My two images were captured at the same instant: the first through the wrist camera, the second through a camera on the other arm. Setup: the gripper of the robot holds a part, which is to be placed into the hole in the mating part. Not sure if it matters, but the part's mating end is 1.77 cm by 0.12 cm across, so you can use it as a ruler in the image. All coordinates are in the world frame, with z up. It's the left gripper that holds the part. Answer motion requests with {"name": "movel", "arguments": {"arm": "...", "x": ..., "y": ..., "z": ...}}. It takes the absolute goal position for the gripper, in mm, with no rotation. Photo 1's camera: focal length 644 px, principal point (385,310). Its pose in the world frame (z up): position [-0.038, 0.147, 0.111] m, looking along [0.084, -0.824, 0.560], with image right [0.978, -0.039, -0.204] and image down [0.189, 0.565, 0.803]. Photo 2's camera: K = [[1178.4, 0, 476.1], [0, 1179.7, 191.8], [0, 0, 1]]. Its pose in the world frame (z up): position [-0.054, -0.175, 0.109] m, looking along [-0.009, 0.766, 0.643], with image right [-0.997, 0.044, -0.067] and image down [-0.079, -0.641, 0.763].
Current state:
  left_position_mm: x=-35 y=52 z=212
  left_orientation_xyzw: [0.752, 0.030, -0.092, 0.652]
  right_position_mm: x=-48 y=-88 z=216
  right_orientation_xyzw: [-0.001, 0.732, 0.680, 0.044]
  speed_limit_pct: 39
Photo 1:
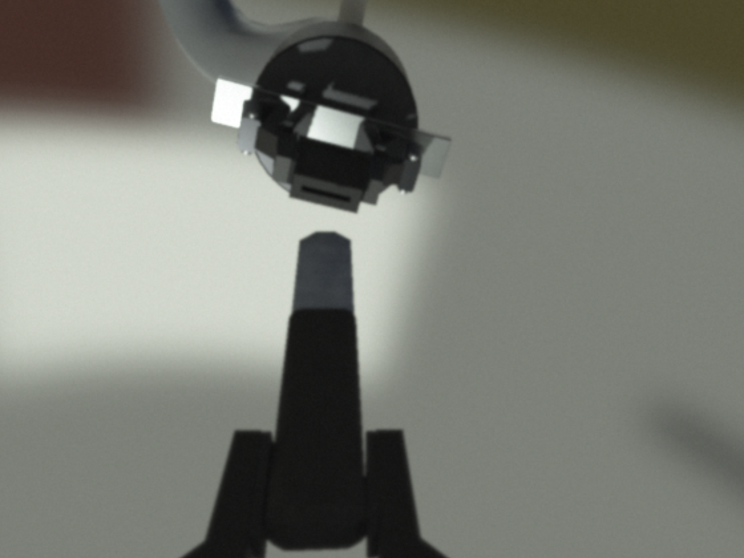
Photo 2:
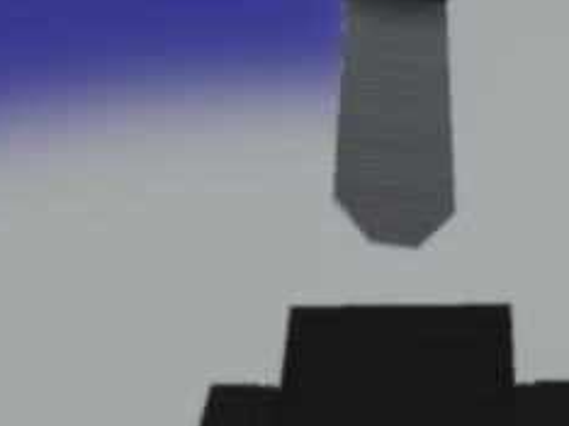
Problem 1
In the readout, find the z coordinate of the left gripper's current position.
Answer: 212 mm
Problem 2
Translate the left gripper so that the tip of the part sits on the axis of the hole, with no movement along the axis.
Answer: {"name": "movel", "arguments": {"arm": "left", "x": -37, "y": 52, "z": 206}}
